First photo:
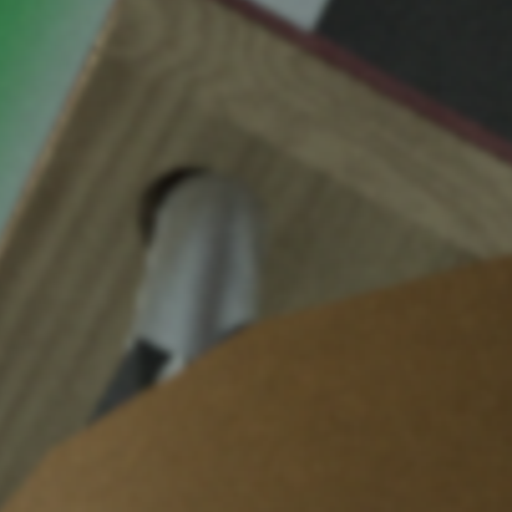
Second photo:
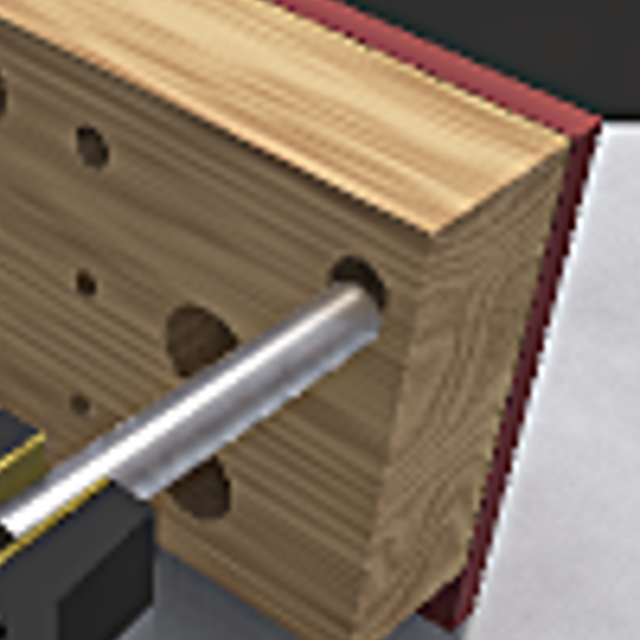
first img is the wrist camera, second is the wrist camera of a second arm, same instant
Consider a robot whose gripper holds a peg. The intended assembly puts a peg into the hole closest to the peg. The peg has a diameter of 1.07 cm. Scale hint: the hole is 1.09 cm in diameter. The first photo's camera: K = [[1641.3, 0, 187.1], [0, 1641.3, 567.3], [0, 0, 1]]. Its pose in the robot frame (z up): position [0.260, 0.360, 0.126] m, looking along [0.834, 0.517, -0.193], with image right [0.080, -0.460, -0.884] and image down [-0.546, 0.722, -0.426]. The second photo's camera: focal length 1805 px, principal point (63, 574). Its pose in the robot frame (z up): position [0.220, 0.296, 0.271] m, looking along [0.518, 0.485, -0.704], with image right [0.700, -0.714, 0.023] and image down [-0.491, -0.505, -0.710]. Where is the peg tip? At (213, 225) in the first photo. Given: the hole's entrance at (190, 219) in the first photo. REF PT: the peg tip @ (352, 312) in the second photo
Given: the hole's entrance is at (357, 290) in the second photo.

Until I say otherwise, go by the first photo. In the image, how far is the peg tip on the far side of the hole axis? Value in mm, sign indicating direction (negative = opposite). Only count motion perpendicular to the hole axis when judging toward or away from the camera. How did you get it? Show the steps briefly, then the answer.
The first photo: tip at (213, 225), hole at (190, 219)
The second photo: tip at (352, 312), hole at (357, 290)
Let g be the gap along the axis, d the offset away from the first photo's camera, and s the offset to the right in the first photo
s ≈ 2.3 mm
In the first photo it looks 0.2 mm out along the axis: 0.37 g + 0.93 d - 0.02 s = 0.2
In the second photo it looks 2.5 mm out along the axis: 0.72 g + 0.56 d + 0.4 s = 2.5
Solving: g = 2.9 mm, d = -0.9 mm
Answer: -0.9
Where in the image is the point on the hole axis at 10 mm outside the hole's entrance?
(182, 257)
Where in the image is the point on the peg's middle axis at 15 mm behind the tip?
(202, 286)
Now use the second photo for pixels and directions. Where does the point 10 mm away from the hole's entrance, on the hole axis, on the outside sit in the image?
(317, 317)
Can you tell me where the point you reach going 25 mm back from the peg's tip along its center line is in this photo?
(246, 385)
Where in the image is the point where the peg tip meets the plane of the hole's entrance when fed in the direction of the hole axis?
(364, 305)
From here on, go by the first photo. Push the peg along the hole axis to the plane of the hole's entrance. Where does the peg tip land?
(215, 214)
